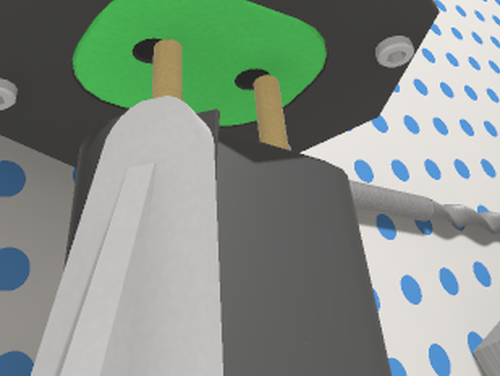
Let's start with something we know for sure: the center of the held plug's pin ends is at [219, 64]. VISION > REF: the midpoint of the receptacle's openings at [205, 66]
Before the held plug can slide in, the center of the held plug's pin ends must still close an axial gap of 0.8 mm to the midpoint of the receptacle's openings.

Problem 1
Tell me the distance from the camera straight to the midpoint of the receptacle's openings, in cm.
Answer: 10.2 cm
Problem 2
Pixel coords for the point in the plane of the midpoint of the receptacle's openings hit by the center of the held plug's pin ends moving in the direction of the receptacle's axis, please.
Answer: [218, 60]
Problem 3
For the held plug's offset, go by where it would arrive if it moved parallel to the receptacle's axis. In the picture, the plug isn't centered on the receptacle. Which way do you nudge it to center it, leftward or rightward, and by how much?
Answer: Leftward, 2 mm
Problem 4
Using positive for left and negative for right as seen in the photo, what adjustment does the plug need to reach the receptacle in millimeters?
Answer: +2 mm
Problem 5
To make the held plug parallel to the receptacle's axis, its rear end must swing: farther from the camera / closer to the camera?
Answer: Farther
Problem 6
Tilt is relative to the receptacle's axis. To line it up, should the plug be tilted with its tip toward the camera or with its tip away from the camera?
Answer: Tilt it 1.9° with its tip toward the camera.
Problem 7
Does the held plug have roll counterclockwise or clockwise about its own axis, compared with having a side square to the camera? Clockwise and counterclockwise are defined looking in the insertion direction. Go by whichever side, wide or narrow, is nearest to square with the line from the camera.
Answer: Clockwise
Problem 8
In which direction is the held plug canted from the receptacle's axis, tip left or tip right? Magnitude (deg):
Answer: 1.5 degrees right
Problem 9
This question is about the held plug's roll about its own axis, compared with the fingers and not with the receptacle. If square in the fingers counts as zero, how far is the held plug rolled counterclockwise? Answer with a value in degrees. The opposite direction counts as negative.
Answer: 31.7
